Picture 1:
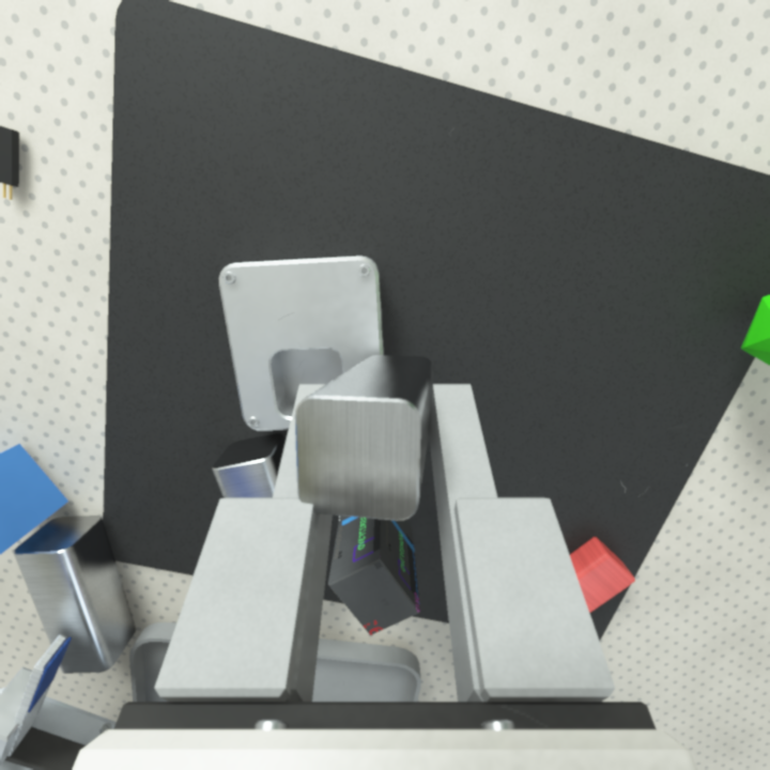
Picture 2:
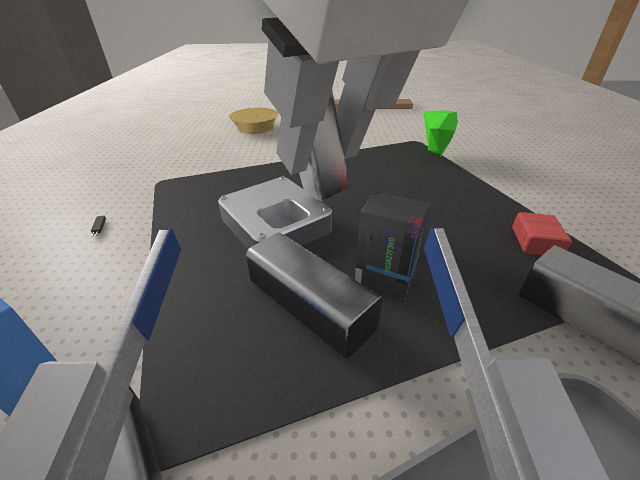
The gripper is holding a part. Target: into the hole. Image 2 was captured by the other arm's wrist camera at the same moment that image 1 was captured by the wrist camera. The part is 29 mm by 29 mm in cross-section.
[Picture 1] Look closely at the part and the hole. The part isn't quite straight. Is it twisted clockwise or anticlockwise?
clockwise
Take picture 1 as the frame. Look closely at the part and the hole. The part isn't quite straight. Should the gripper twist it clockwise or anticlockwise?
anticlockwise
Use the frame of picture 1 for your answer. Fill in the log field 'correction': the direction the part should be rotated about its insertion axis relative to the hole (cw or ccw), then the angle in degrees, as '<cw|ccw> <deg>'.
ccw 3
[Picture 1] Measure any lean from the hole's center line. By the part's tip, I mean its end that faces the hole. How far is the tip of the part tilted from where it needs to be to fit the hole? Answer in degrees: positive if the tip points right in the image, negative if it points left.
+10°
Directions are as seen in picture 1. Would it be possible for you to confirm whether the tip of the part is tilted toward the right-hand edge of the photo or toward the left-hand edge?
It is tilted toward the right-hand edge.
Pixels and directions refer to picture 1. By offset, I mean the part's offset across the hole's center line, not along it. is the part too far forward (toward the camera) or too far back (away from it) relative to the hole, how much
too far forward, 10 mm
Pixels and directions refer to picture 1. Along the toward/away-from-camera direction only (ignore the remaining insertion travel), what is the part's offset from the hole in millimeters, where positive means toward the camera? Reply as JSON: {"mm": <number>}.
{"mm": 10}
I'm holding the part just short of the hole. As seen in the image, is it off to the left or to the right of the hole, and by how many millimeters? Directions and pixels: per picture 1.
To the right, 38 mm
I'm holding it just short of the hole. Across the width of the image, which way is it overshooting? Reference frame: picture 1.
To the right.
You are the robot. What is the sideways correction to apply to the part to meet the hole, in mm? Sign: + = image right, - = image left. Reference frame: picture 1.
-38 mm
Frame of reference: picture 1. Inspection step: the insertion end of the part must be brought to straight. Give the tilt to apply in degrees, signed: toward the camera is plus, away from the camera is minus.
5°
